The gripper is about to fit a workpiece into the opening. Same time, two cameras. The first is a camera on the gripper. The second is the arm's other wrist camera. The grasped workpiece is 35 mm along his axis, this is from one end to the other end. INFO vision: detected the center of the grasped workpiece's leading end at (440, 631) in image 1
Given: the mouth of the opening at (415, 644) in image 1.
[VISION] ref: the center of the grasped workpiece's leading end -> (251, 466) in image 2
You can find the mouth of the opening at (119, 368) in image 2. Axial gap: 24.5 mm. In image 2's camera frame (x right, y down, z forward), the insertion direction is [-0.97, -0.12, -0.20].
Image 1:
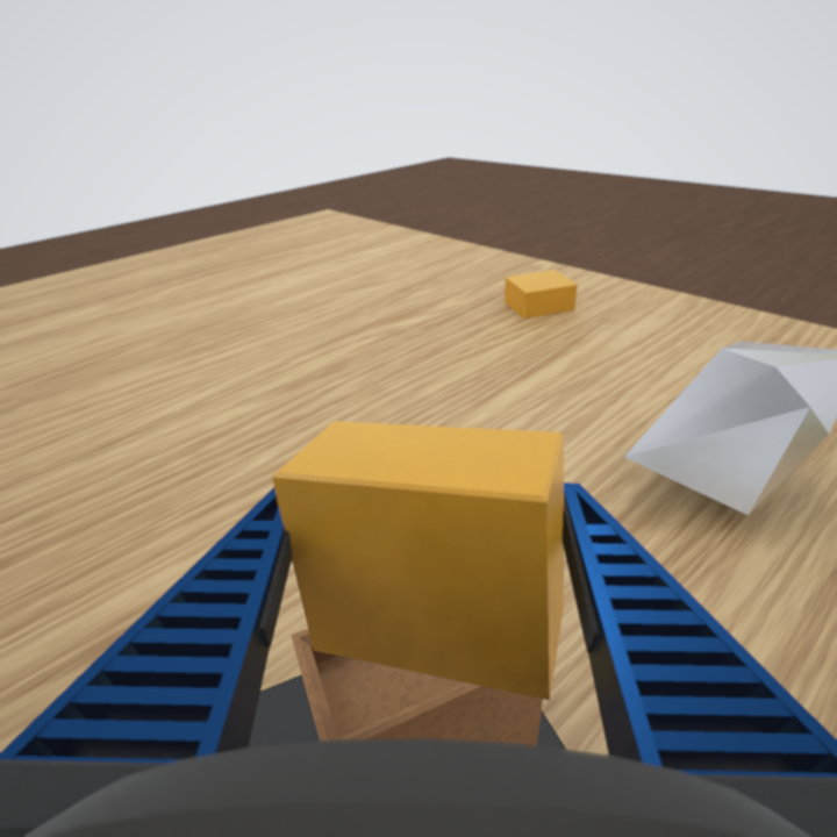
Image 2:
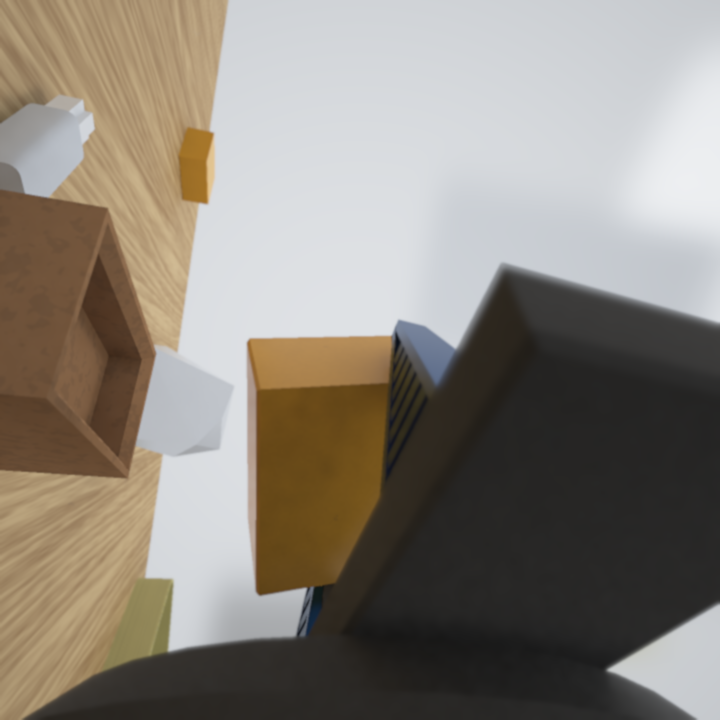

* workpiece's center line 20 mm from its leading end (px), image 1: (429, 536)
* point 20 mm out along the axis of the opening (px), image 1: (410, 583)
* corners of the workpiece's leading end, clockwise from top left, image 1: (362, 581), (560, 612), (546, 699), (318, 650)
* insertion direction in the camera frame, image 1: [0.05, 0.84, 0.55]
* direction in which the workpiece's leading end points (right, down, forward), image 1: [0.10, 0.91, 0.39]
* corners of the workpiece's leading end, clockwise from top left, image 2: (246, 342), (256, 391), (255, 591), (247, 517)
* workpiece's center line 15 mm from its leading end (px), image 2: (335, 458)
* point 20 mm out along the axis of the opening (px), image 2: (236, 381)
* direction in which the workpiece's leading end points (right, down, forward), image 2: [-0.96, 0.03, -0.29]
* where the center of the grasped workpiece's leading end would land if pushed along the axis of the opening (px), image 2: (96, 455)
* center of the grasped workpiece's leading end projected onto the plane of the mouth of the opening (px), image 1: (444, 708)
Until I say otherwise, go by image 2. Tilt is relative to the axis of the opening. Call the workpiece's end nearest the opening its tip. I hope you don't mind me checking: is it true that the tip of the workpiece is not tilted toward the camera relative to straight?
No
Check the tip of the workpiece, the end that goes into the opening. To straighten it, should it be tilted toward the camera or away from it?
Away from it
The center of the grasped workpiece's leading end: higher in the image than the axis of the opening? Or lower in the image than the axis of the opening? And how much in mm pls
lower, 15 mm
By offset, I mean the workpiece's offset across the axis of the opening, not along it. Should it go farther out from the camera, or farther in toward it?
Farther out from the camera, 5 mm.
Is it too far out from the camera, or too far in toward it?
Too far in toward the camera, 5 mm.
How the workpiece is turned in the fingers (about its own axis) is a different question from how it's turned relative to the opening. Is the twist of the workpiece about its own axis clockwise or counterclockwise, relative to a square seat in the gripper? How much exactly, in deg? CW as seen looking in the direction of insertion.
clockwise, 18 degrees
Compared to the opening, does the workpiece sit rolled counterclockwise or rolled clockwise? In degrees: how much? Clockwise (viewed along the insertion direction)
clockwise, 42 degrees
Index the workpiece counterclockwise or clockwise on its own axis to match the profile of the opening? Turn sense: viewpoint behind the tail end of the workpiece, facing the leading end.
counterclockwise
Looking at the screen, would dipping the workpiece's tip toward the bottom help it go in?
No
